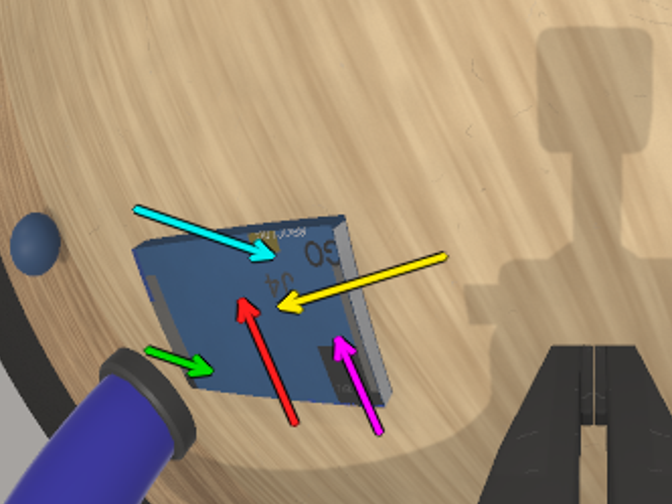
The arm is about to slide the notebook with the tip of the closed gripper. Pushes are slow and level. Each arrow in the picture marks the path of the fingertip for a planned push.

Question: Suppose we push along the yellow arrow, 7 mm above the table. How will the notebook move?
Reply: It slides along with almost no turn.
